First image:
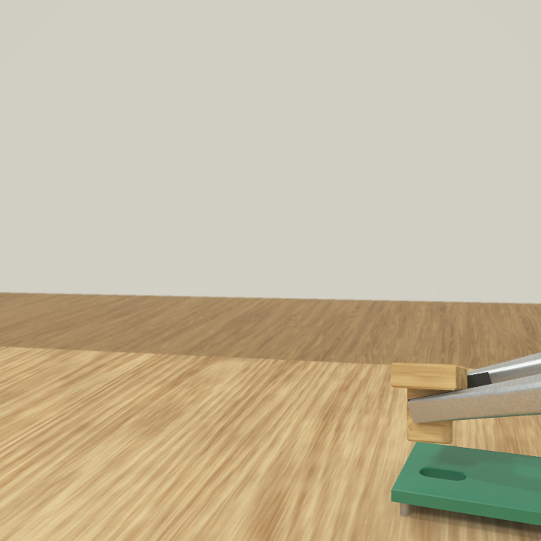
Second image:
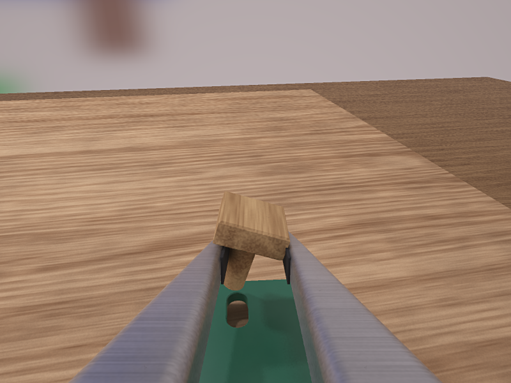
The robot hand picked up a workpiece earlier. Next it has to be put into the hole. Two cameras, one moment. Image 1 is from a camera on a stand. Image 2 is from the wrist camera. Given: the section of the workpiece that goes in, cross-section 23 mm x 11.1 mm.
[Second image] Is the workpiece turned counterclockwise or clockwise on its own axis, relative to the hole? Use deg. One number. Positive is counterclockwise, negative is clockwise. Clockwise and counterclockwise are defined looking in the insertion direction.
-3
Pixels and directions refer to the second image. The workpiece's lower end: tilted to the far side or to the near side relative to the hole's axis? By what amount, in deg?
Near side, 2 degrees
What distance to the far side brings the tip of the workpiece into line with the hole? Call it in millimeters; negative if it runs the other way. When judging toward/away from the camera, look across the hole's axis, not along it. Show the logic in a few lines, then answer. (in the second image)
The second image: lower end at [233, 276], hole at [237, 308]
The first image: lower end at [429, 442], hole at [442, 473]
Let g be the gap along the axis, d the offset away from the second image's camera, and s the offset to the right in the second image
s ≈ -1.6 mm
In the second image it looks 16.0 mm out along the axis: 0.67 g + 0.74 d = 16.0
In the first image it looks -6.6 mm across the axis (right is positive): -0.99 d + 0.12 s = -6.6
Solving: g = 16.7 mm, d = 6.5 mm
=> -6.5
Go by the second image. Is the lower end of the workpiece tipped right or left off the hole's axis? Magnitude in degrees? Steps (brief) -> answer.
Lower end at [233, 276]
30 mm back along its center line: [249, 228]
If it were straight, that would be at [231, 228]
The difference has a component of 18.8 px right
At about 2.09 px/mm, that's 18.8 / 2.09 = 9.0 mm
Its upper end leans asin(9.0 / 30) = 17° that way, so its lower end points left
=> Left, 17 degrees
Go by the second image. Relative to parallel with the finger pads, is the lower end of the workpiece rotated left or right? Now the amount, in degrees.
Left, 17 degrees
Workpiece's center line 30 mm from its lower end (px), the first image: [429, 382]
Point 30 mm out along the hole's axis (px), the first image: [443, 417]
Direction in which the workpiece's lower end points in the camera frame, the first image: [-0.05, 0.99, -0.16]
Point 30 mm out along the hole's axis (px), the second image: [235, 264]
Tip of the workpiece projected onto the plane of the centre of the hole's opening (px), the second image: [234, 299]
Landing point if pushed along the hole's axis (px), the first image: [429, 473]
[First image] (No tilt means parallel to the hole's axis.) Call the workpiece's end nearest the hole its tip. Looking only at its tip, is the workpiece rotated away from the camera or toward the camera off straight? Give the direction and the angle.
Toward the camera, 18°
